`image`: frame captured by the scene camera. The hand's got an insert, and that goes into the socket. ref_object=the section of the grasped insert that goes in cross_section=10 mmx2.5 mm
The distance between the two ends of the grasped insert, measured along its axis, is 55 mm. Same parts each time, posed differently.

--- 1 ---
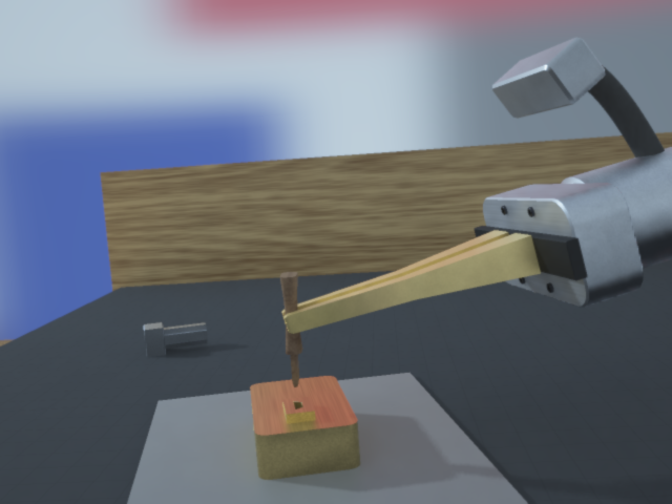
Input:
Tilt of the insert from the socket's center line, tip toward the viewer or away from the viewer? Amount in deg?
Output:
Away, 4 degrees

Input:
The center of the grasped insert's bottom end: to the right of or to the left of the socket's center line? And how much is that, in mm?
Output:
Left, 0.1 mm

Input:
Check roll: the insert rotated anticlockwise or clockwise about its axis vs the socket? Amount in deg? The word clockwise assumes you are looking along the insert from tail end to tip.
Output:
Clockwise, 13 degrees
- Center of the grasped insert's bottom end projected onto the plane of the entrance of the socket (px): (297, 401)
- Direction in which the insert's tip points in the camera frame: [0.06, 0.98, 0.18]

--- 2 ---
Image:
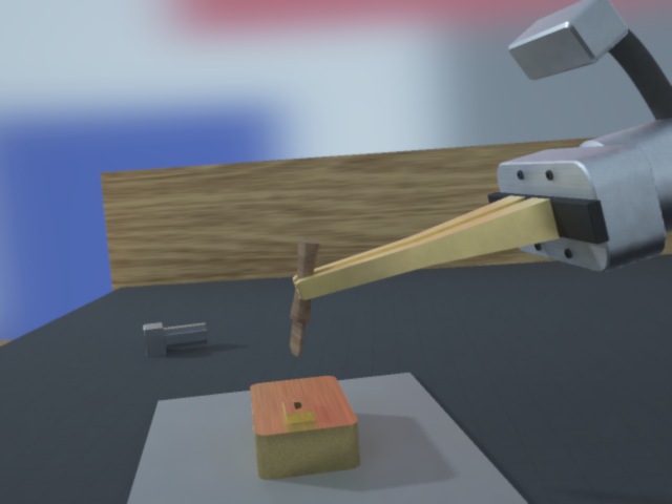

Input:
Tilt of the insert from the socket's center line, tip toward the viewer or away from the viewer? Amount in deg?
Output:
Away, 4 degrees

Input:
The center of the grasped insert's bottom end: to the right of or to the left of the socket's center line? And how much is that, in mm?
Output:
Right, 0.7 mm

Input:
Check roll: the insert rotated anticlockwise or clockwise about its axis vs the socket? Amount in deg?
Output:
Anticlockwise, 21 degrees
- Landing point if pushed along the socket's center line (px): (299, 406)
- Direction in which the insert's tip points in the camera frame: [-0.12, 0.98, 0.17]

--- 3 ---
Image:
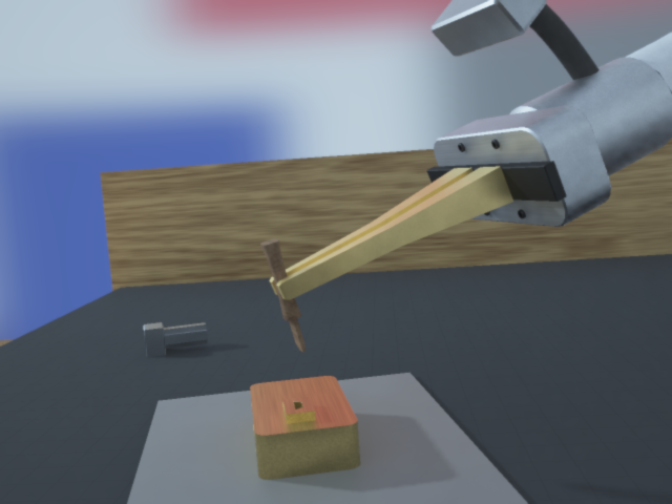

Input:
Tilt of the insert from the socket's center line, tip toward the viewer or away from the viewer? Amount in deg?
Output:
Away, 4 degrees

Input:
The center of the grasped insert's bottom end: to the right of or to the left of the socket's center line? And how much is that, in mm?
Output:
Right, 4.2 mm

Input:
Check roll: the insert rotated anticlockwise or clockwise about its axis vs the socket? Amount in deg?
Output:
Anticlockwise, 11 degrees
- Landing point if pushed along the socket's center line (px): (306, 402)
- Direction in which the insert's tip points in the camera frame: [0.27, 0.94, 0.19]

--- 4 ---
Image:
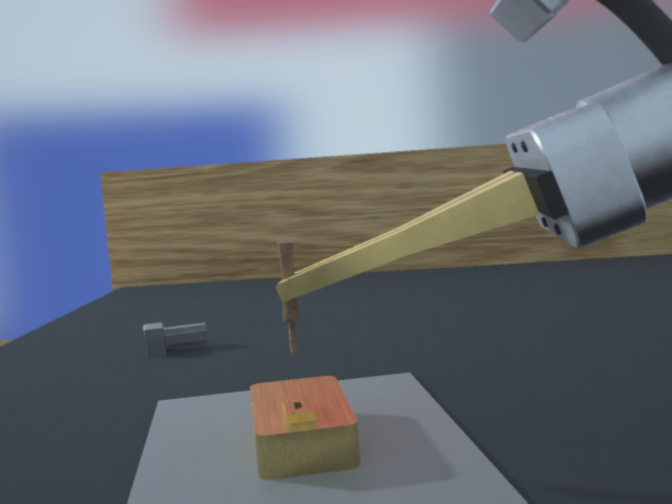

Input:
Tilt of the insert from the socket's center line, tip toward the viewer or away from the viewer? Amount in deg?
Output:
0 degrees

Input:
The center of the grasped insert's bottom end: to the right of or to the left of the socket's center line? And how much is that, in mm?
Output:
Left, 0.2 mm

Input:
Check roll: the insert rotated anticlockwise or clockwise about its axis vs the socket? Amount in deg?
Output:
0 degrees
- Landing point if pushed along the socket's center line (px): (297, 404)
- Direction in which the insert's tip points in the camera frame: [0.07, 0.99, 0.11]

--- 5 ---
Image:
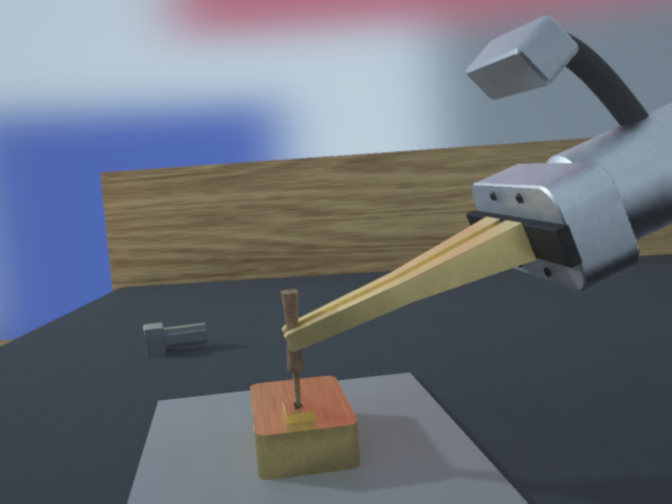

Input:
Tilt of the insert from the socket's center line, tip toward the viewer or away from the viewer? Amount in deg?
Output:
0 degrees

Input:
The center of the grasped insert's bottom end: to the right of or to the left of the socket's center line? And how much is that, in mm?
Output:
0.0 mm

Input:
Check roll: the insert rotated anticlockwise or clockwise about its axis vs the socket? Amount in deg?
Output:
0 degrees
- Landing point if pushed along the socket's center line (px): (298, 405)
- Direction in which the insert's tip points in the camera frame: [0.07, 0.99, 0.11]

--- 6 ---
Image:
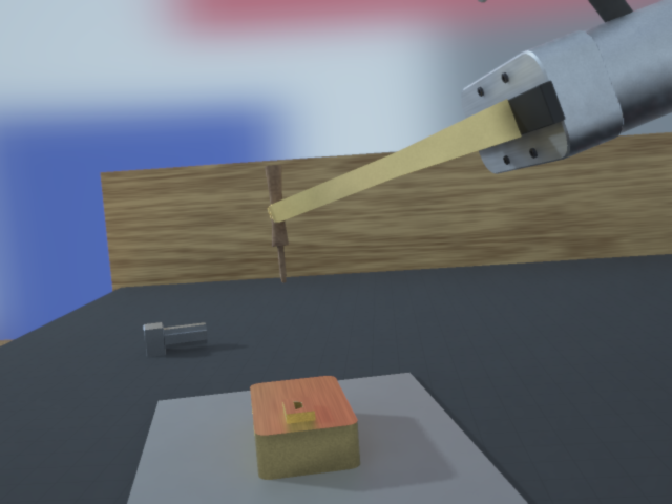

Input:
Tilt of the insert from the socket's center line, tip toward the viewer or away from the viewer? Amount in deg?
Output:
Toward, 7 degrees

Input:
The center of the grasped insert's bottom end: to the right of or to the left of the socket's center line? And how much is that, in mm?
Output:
Left, 2.2 mm

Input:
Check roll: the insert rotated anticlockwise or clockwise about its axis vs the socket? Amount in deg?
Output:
0 degrees
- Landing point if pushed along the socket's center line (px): (293, 404)
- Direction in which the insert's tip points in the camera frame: [0.09, 1.00, -0.01]

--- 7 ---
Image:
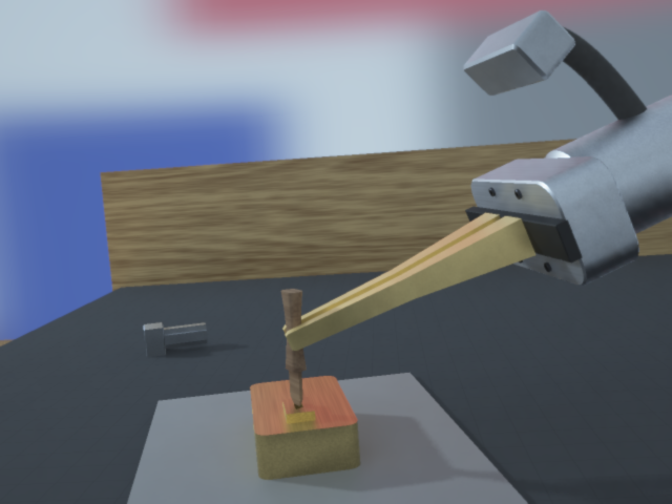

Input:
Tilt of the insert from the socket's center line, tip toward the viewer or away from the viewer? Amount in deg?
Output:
0 degrees

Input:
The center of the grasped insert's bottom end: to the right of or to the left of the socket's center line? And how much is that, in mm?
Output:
Left, 0.2 mm

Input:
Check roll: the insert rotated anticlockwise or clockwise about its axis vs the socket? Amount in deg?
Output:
Anticlockwise, 23 degrees
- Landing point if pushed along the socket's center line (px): (297, 405)
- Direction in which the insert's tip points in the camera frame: [0.05, 0.99, 0.11]

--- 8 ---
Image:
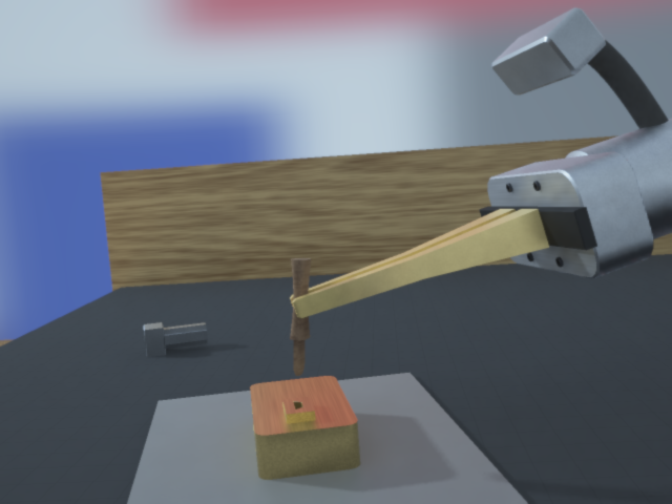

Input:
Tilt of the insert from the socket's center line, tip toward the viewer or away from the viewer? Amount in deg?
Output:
Toward, 3 degrees

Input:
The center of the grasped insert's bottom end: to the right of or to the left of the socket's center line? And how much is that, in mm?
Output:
Right, 1.7 mm

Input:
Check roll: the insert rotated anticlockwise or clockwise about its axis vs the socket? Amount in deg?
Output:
Clockwise, 27 degrees
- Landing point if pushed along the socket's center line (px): (301, 405)
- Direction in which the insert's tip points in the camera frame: [-0.02, 1.00, 0.05]
